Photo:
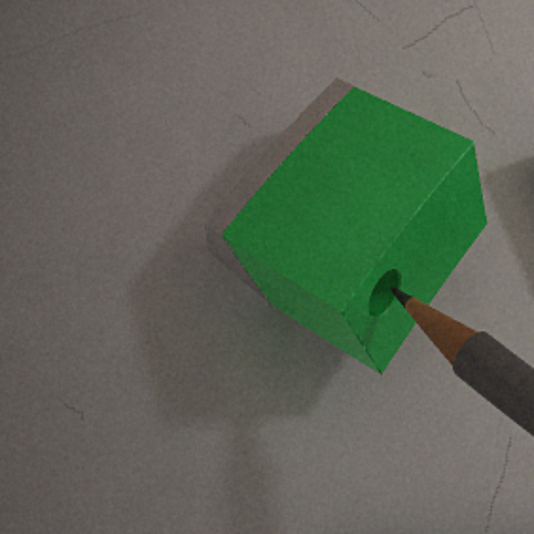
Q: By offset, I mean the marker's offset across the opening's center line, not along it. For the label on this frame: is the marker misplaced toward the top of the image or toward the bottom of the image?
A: Top
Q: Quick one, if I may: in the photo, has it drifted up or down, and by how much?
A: Up, 2 mm
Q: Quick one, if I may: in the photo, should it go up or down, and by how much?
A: Down, 2 mm
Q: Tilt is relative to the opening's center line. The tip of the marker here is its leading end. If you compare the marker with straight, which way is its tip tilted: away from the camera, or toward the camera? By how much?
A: Away from the camera, 8 degrees
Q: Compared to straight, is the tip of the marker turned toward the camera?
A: No
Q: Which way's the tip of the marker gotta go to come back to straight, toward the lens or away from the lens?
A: Toward
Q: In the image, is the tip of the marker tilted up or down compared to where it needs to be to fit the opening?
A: up
